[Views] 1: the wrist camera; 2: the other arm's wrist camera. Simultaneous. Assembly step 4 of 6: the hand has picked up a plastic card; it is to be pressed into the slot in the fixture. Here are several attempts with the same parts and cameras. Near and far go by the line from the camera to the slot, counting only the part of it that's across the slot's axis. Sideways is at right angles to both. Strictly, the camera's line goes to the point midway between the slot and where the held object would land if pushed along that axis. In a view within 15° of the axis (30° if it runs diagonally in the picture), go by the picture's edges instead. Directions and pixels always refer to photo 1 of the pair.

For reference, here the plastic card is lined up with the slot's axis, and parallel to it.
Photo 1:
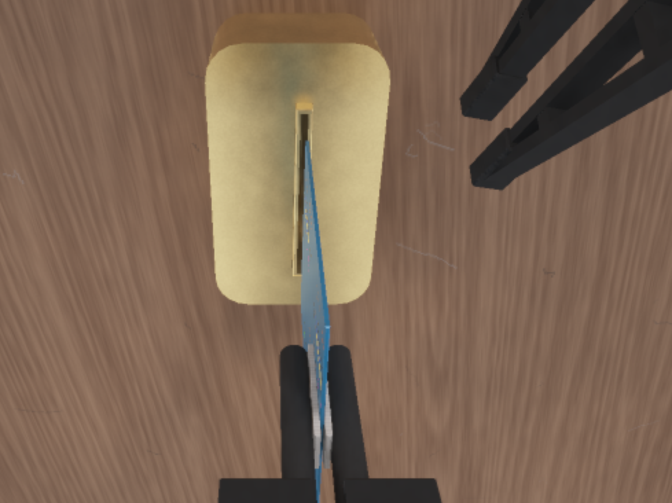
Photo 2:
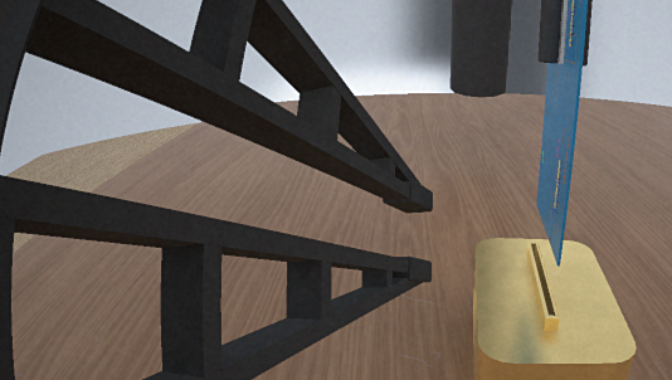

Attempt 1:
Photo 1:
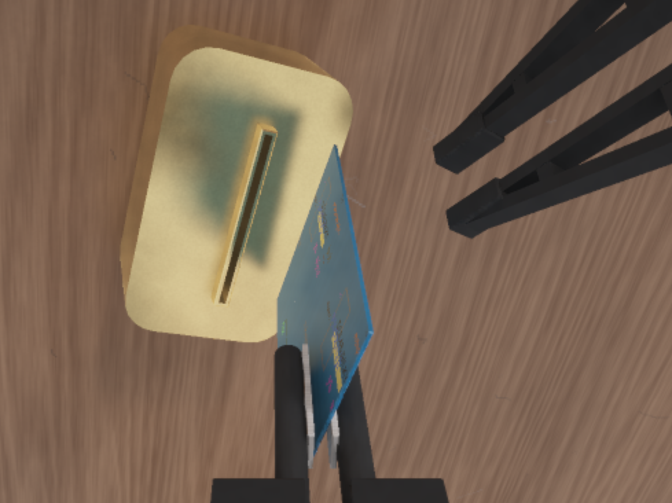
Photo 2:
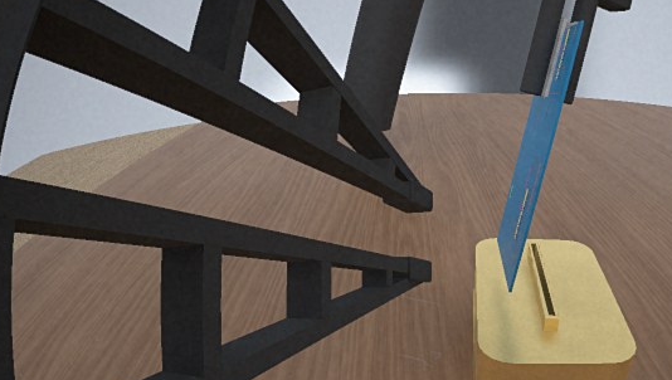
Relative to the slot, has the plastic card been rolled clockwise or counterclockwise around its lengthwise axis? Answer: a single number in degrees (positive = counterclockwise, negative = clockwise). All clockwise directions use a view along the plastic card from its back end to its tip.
0

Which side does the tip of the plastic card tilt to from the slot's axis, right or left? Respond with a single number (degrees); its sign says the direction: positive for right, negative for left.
13

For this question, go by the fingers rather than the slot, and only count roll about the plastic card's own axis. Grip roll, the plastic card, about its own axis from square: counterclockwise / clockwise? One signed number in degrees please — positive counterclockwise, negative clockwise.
-17
